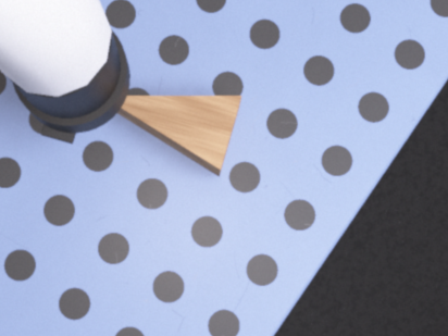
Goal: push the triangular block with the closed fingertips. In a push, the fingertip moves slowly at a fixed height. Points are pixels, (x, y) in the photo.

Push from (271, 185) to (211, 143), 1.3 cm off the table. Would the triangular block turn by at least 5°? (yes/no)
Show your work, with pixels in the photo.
In the photo, it goes mostly left.
The center of mass is at (188, 125).
The push's line passes through the center of mass.
Pushing left, through the center of mass, slides it with almost no turn.
Answer: no
